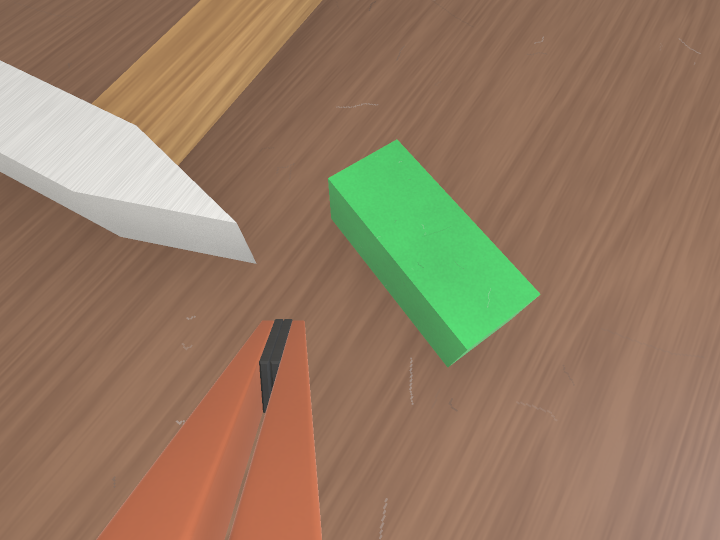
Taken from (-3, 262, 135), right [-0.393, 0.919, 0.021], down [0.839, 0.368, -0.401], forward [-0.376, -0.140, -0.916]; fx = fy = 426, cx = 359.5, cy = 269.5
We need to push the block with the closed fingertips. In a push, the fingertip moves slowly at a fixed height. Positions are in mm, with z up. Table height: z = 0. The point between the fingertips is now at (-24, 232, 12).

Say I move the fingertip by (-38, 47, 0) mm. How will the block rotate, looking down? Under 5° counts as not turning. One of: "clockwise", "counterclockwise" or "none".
counterclockwise

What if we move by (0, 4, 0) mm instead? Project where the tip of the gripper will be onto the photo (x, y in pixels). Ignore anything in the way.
(298, 347)
